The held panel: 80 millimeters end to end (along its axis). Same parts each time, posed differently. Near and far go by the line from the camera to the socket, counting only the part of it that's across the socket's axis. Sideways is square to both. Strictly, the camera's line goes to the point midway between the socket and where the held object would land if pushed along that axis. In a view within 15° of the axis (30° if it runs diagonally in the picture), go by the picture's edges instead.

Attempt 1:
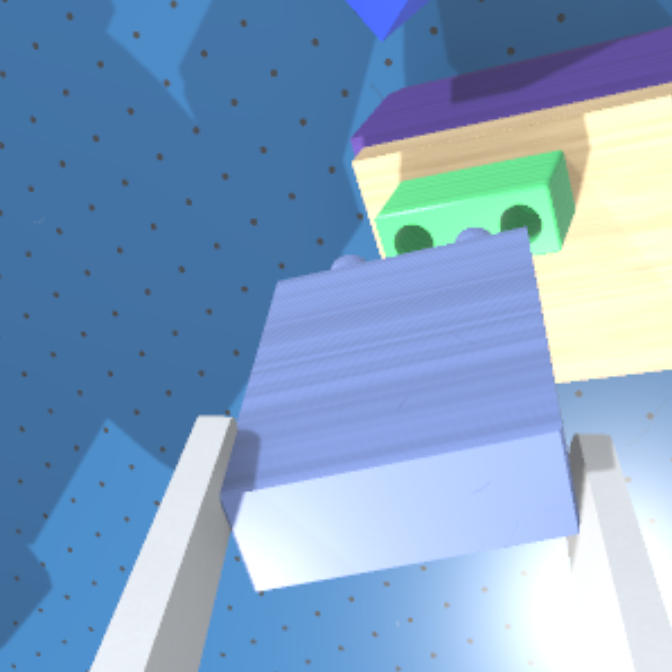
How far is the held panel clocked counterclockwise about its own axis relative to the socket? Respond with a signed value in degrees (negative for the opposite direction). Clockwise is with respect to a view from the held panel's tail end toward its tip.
-3
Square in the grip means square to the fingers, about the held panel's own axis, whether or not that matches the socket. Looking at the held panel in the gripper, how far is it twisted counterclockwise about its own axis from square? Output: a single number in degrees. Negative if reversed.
16
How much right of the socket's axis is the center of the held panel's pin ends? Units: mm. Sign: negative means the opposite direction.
-6.3
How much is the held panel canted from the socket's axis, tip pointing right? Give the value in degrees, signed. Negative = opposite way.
-10

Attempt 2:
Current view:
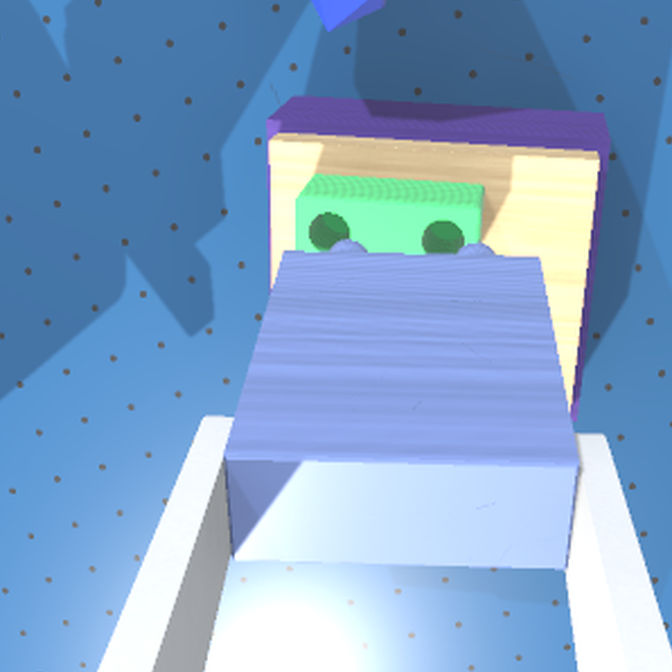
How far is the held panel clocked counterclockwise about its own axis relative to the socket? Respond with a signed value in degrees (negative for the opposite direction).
1
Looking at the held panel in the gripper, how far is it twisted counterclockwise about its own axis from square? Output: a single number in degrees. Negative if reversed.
2
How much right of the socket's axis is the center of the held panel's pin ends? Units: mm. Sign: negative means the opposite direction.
6.0
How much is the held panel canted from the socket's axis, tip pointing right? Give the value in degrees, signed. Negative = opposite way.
-6

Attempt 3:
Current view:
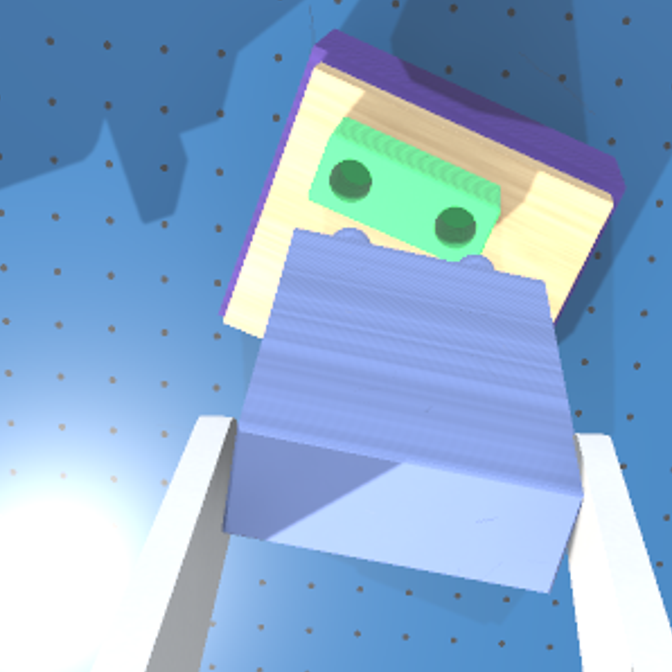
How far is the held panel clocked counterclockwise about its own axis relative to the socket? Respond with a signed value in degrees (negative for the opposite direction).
10
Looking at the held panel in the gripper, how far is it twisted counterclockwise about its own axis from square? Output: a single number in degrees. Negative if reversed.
-10
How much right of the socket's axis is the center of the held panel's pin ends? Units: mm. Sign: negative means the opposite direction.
3.9
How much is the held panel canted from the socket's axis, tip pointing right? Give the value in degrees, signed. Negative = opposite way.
-3

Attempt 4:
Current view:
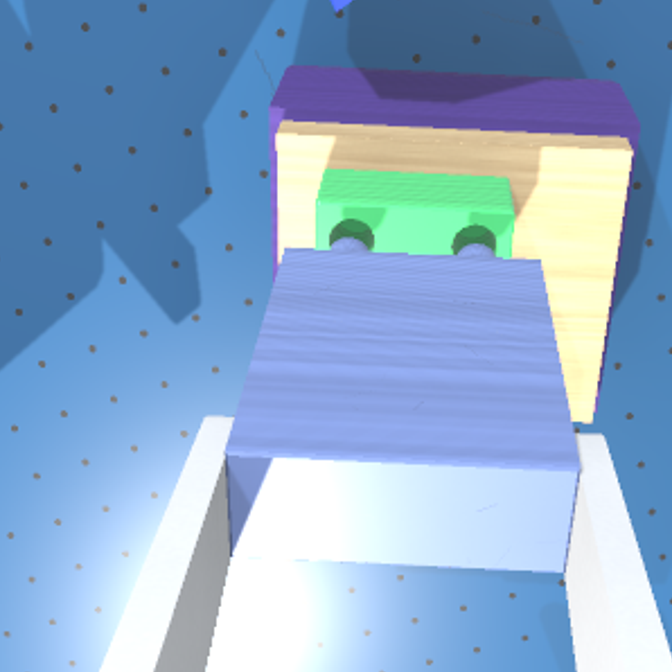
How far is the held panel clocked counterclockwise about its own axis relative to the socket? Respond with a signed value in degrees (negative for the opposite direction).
0
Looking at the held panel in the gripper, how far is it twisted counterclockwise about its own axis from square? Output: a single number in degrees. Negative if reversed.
0
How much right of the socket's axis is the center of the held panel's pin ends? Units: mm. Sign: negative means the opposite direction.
0.0
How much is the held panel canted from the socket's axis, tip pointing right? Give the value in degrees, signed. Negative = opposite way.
0

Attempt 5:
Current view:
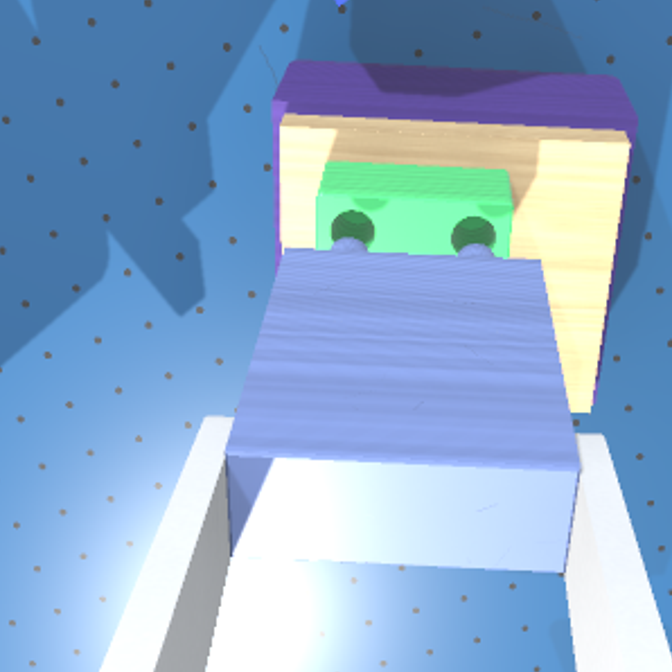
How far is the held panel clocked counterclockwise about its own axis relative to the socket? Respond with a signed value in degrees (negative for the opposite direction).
0
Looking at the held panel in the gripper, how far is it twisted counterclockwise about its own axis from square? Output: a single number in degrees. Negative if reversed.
0
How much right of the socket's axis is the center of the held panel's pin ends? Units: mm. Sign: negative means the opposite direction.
0.1
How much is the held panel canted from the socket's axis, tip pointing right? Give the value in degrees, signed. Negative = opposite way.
0
